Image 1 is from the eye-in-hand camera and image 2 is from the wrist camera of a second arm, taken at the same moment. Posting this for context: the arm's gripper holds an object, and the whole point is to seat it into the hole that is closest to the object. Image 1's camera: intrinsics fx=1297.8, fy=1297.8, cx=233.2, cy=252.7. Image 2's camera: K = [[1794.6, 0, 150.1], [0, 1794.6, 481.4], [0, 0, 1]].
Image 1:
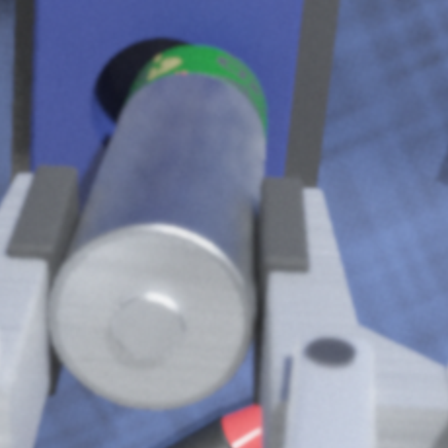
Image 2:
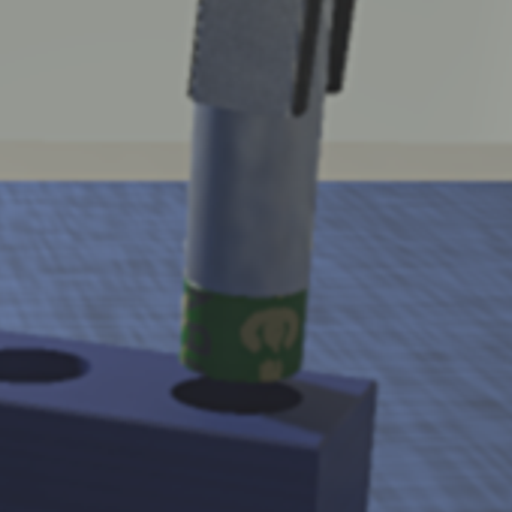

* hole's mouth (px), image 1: [163, 109]
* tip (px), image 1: [197, 112]
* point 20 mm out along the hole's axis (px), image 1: [154, 149]
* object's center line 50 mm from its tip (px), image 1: [167, 244]
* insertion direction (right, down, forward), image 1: [0.01, -0.38, 0.92]
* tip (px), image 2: [241, 363]
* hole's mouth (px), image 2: [236, 394]
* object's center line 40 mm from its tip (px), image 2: [257, 128]
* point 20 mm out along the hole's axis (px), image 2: [242, 278]
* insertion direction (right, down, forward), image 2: [-0.03, 0.94, 0.34]
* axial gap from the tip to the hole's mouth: 3.8 mm
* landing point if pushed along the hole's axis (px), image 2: [239, 385]
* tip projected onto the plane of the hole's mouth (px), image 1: [198, 105]

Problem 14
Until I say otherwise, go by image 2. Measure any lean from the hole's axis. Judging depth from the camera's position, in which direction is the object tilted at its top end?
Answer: Toward the camera's position

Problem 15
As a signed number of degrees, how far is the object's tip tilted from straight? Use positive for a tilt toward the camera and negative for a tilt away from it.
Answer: -2°

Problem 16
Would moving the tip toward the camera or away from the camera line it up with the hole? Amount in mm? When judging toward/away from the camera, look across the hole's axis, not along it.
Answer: toward, 5.4 mm

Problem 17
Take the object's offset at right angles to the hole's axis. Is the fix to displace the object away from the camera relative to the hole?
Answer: No

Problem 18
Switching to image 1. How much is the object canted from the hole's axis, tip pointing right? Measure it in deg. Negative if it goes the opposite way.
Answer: 2

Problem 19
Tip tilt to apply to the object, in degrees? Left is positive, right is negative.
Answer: +2°
